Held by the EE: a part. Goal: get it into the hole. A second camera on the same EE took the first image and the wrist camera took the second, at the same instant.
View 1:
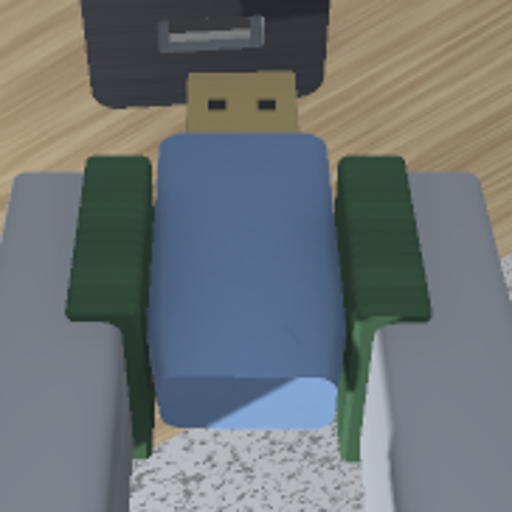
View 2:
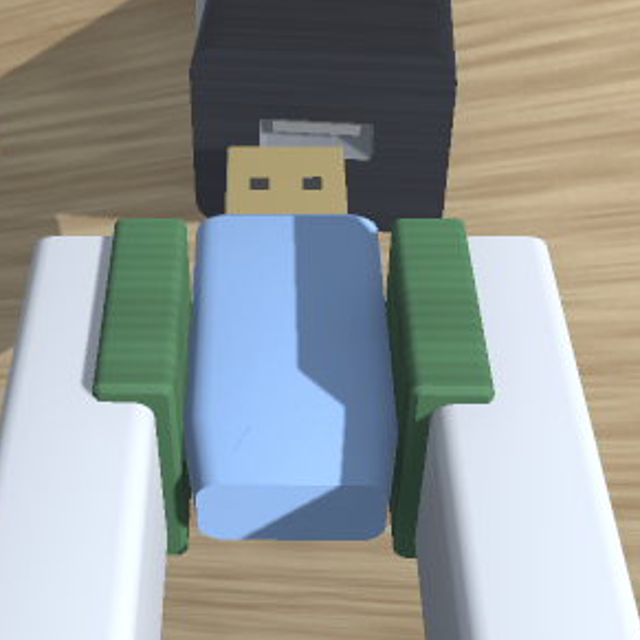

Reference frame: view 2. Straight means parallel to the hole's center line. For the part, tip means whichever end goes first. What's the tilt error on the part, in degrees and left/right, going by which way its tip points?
5° left

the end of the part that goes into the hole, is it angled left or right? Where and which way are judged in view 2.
left

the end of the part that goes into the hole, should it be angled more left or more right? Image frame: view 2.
right

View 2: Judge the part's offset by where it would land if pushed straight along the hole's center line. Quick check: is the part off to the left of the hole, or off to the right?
It's off to the left.

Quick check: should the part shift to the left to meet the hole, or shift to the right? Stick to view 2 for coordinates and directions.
It should shift to the right.

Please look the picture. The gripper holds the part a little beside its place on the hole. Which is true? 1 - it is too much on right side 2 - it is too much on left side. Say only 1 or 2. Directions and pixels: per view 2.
2

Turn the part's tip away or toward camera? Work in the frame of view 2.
away

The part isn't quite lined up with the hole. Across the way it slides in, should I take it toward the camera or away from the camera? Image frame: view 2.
away

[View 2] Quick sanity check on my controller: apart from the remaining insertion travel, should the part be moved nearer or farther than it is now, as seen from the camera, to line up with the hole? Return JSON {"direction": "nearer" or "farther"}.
{"direction": "farther"}
